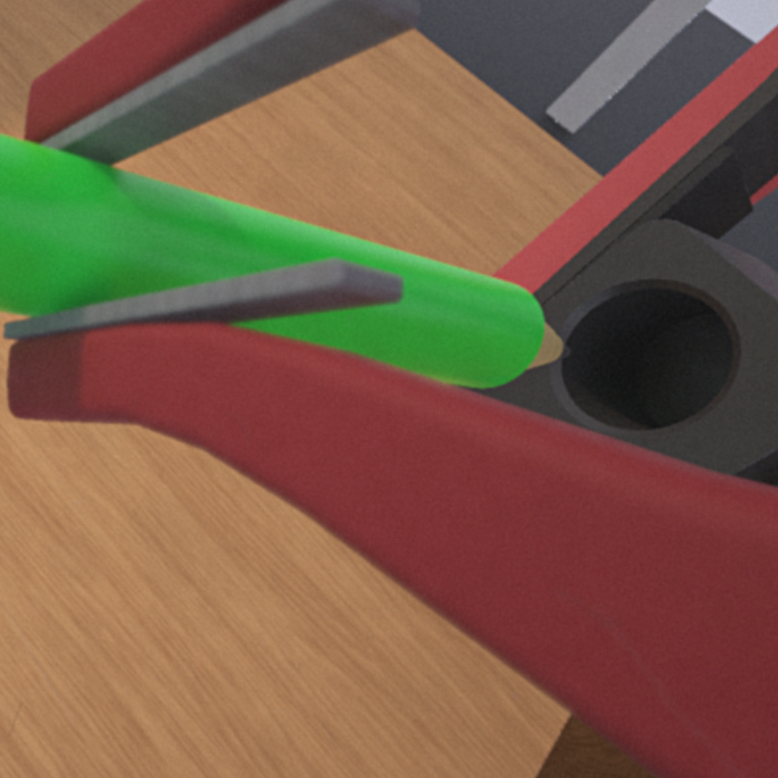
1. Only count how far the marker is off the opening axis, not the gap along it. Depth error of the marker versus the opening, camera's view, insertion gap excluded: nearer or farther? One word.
farther
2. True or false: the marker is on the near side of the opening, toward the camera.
False
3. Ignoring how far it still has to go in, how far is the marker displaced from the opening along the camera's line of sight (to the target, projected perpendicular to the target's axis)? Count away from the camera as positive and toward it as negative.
+1.7 mm
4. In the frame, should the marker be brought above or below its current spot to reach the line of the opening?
Above
